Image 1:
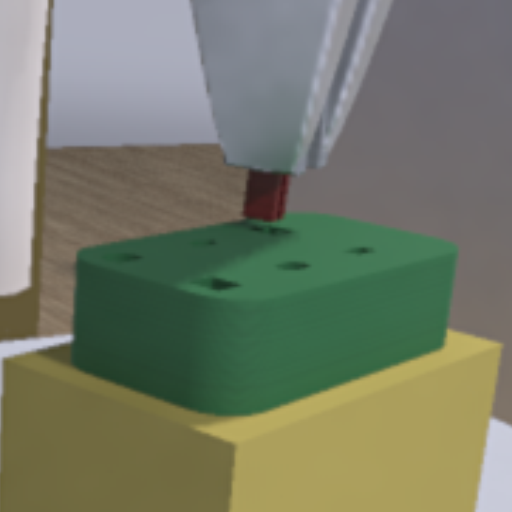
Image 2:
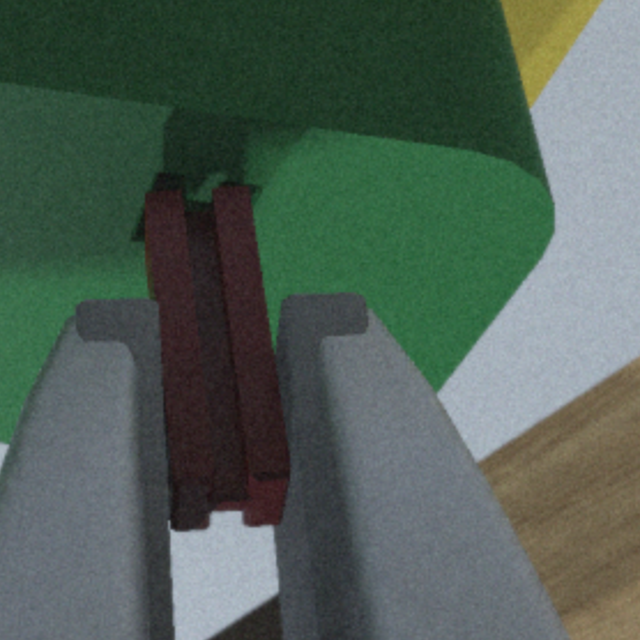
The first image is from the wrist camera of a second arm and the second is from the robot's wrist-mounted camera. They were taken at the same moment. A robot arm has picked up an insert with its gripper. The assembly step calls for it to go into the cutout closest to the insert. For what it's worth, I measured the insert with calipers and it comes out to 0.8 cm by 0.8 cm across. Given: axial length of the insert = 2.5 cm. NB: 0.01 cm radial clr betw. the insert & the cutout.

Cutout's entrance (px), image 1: (272, 229)
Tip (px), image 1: (263, 218)
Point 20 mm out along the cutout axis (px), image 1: (280, 149)
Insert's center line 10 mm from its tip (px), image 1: (268, 178)
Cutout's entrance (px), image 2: (195, 214)
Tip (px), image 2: (194, 216)
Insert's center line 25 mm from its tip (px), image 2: (229, 501)
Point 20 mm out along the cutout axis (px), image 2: (209, 424)
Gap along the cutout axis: 2 mm
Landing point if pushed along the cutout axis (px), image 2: (193, 193)
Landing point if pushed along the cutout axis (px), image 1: (262, 228)
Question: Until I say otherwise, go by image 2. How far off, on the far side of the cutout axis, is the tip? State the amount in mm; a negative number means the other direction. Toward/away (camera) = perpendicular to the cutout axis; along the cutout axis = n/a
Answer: -3
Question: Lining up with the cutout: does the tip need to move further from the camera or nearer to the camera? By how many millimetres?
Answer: Further, 3 mm
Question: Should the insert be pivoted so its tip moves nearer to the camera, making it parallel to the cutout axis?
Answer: No
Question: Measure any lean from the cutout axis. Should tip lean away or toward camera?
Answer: away
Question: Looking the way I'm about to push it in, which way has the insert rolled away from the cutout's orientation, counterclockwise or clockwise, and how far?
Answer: Counterclockwise, 14°.
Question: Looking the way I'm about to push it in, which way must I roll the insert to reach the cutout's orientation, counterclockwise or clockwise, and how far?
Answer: Clockwise, 14°.
